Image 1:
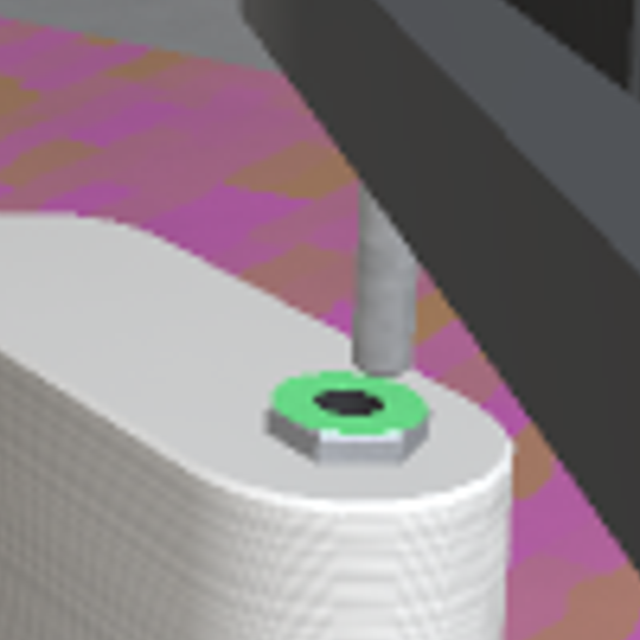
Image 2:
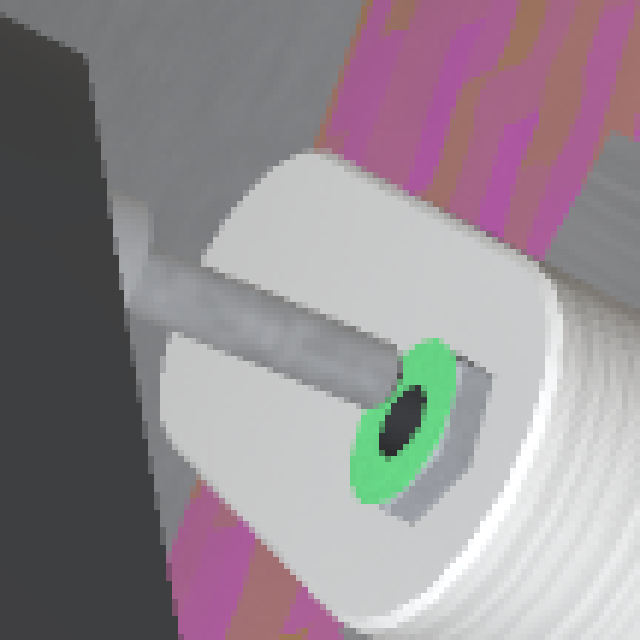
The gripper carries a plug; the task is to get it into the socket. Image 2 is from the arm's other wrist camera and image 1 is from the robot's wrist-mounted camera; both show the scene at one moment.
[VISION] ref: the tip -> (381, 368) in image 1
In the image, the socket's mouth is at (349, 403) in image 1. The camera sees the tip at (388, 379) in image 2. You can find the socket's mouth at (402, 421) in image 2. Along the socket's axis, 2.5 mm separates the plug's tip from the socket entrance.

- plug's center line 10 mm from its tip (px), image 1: (388, 234)
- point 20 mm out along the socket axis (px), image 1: (360, 121)
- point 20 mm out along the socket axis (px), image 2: (101, 275)
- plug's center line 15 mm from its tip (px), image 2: (161, 286)
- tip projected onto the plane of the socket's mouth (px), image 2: (423, 397)
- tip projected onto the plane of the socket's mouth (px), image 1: (379, 402)
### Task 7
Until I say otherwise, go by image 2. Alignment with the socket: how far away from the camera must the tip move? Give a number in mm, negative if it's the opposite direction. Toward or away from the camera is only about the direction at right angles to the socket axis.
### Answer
1
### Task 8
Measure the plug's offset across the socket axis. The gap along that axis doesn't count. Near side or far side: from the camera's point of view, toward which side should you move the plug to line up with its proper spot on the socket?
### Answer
Far side
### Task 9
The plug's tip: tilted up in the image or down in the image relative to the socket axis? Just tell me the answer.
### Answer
up
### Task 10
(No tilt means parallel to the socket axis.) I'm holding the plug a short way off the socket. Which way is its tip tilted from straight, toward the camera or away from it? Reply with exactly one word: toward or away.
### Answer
away
